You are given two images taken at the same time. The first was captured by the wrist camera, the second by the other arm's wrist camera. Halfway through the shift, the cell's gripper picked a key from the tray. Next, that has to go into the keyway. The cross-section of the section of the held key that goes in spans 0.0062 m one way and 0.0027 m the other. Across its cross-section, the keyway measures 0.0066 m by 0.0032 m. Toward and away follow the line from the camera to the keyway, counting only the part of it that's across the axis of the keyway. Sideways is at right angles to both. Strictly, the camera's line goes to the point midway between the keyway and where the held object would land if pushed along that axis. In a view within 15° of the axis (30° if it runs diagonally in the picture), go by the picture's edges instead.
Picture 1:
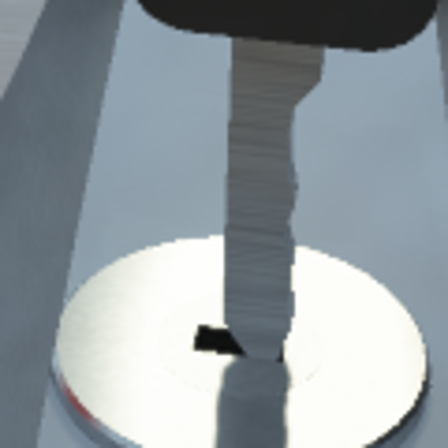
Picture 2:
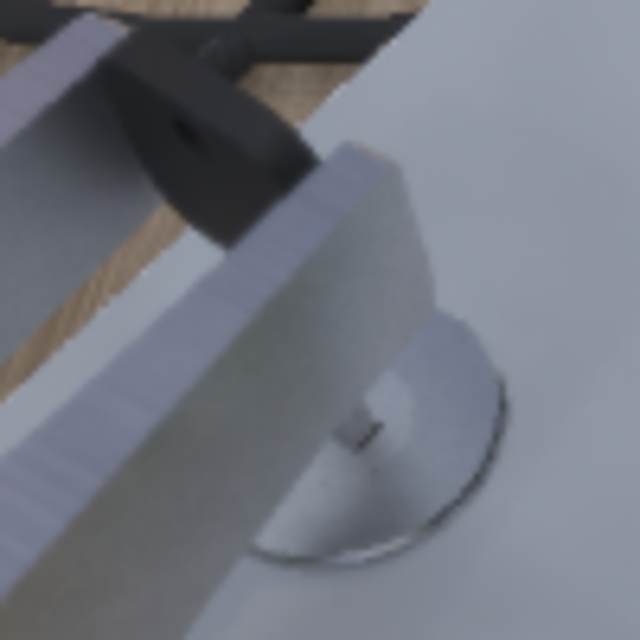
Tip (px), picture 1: (265, 349)
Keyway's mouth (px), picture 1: (239, 343)
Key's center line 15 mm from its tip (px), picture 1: (273, 170)
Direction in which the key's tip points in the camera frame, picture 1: [-0.01, 0.94, 0.34]
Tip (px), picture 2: (355, 436)
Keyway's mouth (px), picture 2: (344, 422)
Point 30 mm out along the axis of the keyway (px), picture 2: (247, 212)
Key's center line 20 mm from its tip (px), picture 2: (293, 301)
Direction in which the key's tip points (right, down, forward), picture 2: [0.07, 0.61, 0.79]
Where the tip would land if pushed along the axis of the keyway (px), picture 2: (355, 437)
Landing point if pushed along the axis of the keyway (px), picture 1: (265, 351)
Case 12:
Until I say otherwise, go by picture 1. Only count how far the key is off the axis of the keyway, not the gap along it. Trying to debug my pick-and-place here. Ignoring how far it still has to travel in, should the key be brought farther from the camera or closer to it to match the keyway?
Farther
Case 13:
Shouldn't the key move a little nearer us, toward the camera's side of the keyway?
No
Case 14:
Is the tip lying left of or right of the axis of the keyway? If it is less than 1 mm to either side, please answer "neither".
Right
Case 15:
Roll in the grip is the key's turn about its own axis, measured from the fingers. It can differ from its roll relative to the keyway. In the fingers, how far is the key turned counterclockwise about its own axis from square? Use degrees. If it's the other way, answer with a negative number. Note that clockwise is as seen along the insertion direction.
-6
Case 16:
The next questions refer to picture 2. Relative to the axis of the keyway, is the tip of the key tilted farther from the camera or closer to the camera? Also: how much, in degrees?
0°
